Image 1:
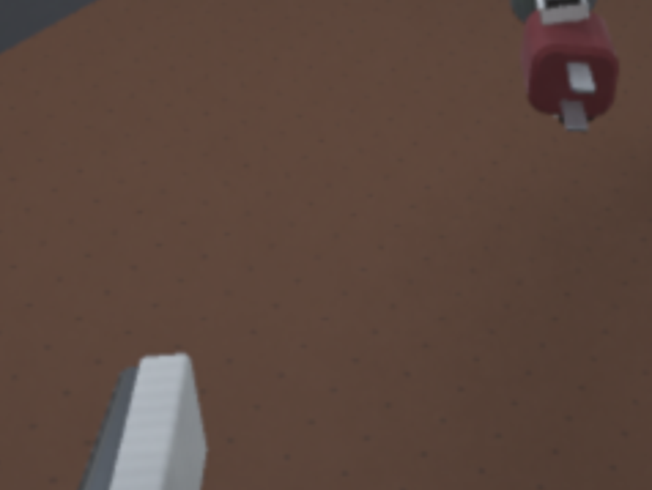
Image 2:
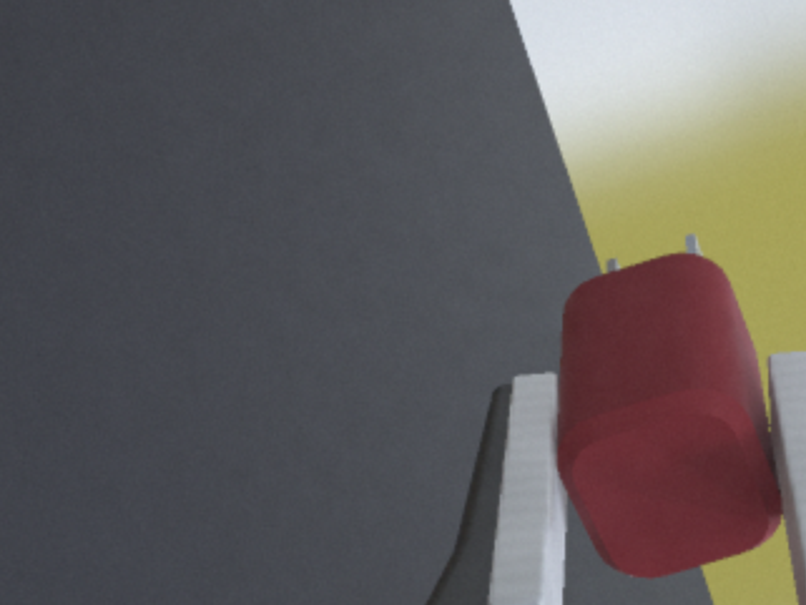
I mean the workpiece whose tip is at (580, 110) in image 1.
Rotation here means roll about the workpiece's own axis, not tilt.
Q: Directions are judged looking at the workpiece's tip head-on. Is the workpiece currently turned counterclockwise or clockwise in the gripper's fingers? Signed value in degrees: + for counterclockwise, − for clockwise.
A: -15
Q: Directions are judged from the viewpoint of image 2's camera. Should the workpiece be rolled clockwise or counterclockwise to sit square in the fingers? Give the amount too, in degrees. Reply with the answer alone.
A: clockwise, 15 degrees
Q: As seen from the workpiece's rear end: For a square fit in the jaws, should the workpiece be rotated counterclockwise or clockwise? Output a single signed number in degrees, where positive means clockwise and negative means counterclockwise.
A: 15
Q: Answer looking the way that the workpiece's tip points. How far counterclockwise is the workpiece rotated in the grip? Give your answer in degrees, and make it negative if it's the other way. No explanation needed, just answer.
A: 15
